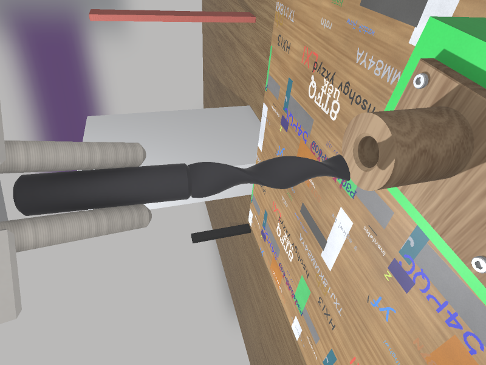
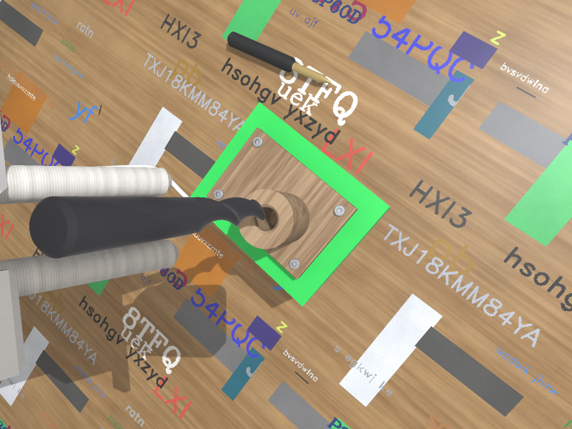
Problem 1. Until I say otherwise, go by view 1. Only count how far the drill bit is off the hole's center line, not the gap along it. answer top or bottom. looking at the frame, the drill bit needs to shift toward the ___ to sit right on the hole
top

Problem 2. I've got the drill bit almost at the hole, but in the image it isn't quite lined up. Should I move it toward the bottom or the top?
top

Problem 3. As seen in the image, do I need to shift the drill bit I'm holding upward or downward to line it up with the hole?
upward

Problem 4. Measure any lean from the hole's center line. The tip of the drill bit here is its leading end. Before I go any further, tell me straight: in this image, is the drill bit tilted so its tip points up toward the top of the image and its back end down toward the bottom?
No
